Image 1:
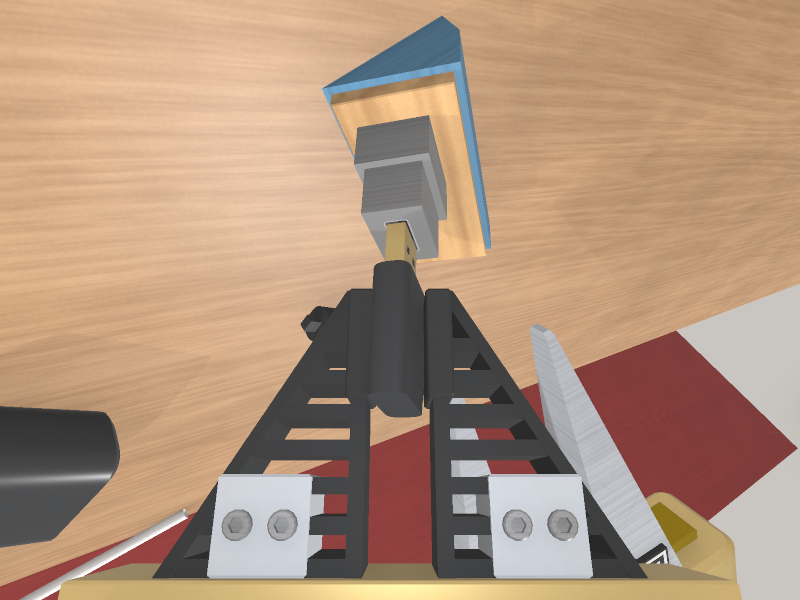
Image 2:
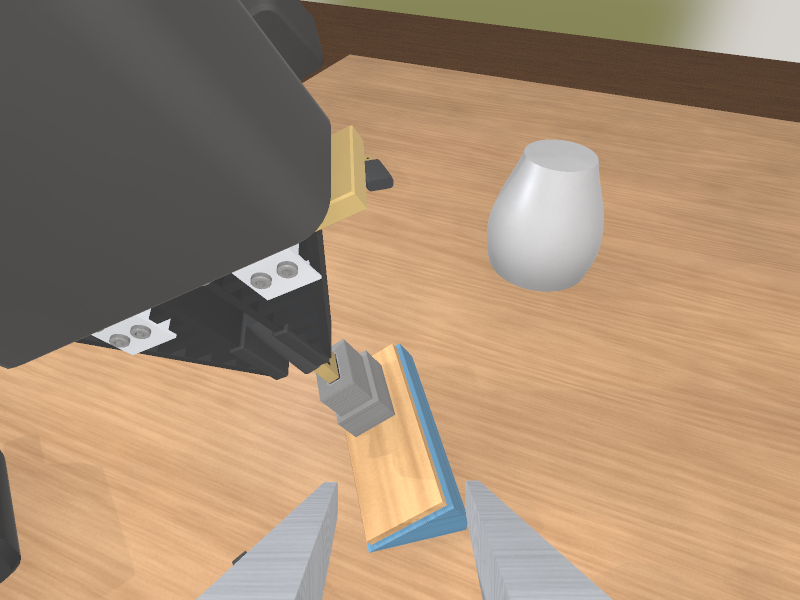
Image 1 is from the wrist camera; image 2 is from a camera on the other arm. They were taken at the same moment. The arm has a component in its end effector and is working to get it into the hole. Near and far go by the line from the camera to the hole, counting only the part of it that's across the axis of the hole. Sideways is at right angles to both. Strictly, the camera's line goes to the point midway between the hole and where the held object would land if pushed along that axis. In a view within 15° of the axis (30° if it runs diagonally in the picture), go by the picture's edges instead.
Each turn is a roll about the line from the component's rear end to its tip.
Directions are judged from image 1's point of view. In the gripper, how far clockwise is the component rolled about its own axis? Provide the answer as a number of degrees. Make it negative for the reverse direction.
-14.1

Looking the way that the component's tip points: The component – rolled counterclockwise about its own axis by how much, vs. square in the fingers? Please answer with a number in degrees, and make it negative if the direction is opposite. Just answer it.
14.1

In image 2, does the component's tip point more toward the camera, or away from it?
away

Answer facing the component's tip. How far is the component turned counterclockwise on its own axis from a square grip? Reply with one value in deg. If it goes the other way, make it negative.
-14.1

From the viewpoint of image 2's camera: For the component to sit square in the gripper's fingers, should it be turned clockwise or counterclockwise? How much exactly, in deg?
clockwise, 14.1°
